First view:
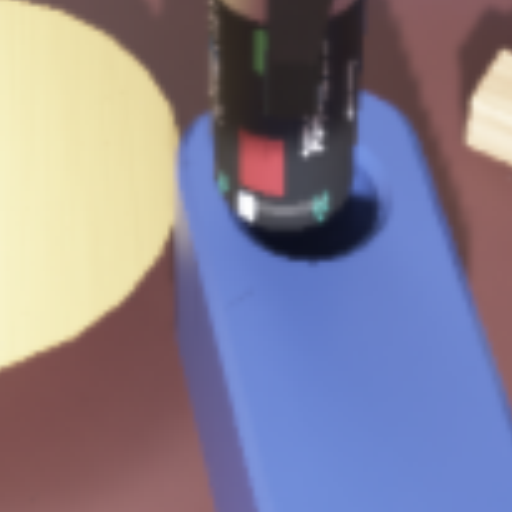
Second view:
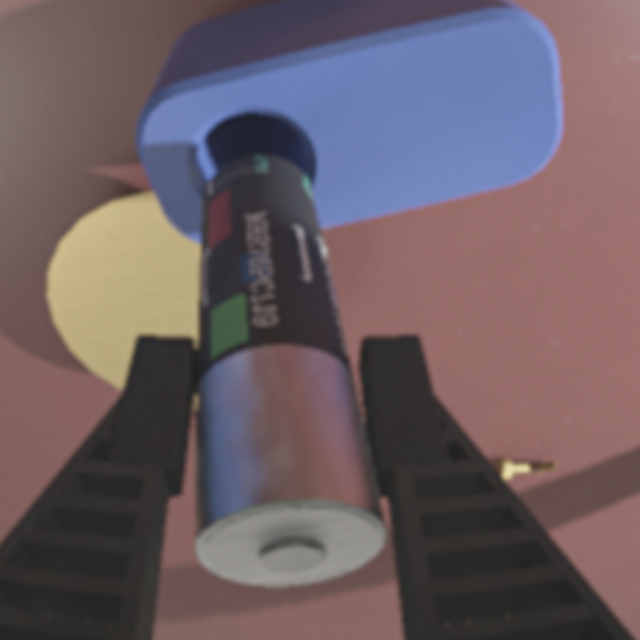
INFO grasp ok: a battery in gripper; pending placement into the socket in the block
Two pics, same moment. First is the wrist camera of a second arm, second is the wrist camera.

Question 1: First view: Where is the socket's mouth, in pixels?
[309, 193]
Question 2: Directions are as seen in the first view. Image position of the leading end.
[284, 170]
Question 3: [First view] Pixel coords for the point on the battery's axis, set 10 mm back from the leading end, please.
[285, 131]
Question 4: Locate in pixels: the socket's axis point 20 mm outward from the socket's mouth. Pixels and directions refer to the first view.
[316, 108]
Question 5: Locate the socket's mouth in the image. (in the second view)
[252, 166]
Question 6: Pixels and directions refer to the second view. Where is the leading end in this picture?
[257, 202]
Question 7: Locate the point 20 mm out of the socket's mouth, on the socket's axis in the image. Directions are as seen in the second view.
[247, 222]
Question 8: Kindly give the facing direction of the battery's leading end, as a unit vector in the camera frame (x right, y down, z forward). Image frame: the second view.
[-0.08, -0.49, 0.87]
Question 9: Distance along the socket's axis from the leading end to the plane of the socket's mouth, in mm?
6.9 mm
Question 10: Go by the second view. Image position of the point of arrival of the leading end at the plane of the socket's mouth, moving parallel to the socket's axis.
[258, 184]
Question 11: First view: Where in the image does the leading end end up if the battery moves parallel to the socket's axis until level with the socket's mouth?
[282, 198]
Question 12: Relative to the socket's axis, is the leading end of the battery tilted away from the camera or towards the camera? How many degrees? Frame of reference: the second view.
Towards, 1.4 degrees
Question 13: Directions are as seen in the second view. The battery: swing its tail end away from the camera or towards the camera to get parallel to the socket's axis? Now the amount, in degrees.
Towards, 1.4 degrees
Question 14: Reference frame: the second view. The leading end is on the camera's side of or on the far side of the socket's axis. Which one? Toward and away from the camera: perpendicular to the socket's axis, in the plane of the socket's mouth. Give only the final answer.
Far side
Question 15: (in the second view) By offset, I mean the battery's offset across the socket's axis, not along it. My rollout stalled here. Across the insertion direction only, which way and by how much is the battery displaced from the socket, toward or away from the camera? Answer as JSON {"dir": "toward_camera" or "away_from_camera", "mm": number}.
{"dir": "away_from_camera", "mm": 3.9}
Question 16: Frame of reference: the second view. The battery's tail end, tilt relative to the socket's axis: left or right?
Right
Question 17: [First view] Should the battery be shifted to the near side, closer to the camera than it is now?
No
